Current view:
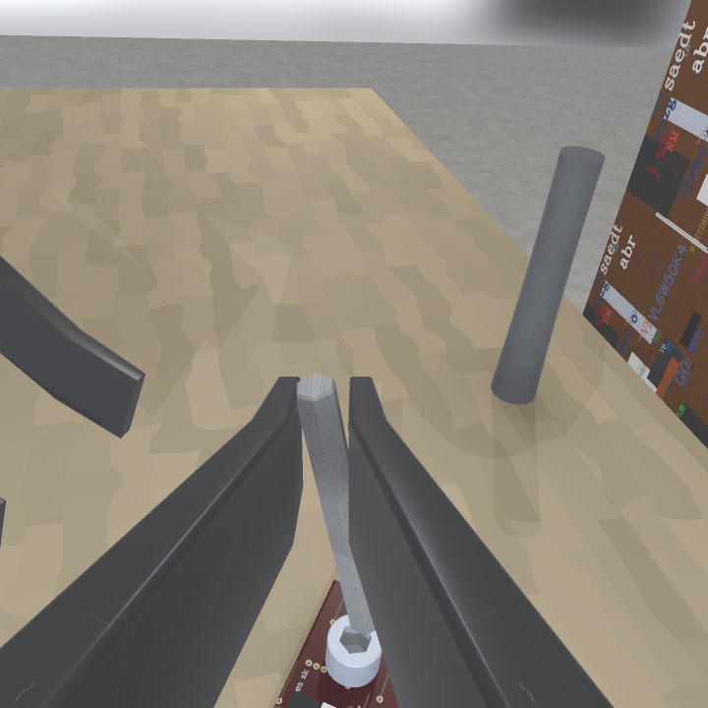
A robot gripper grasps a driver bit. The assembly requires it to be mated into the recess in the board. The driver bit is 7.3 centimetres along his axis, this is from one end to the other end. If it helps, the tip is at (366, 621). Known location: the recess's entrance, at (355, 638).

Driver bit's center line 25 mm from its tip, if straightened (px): (375, 560)
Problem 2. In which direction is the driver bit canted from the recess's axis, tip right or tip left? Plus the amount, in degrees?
12.6 deg right
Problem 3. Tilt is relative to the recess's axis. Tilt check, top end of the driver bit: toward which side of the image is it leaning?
Left
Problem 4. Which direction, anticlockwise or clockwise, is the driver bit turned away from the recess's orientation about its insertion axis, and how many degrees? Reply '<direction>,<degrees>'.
anticlockwise,21.1
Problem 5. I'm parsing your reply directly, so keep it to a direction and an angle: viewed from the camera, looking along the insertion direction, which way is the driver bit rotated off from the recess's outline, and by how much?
counterclockwise 21.1°
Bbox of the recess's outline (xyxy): [339, 624, 371, 653]
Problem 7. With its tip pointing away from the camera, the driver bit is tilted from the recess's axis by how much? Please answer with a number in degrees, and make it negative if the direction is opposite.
-1.1
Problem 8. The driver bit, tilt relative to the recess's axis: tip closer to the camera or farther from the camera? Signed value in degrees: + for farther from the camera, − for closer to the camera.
-1.1
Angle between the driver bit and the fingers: 71.8 deg
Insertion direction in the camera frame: [-0.08, 0.79, 0.61]
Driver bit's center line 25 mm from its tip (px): (351, 555)
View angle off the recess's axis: 29.2 deg
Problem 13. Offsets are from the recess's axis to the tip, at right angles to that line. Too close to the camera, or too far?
Too close.
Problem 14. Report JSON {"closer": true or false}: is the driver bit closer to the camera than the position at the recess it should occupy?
{"closer": true}
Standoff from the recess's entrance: 14.4 mm
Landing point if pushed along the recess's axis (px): (361, 651)
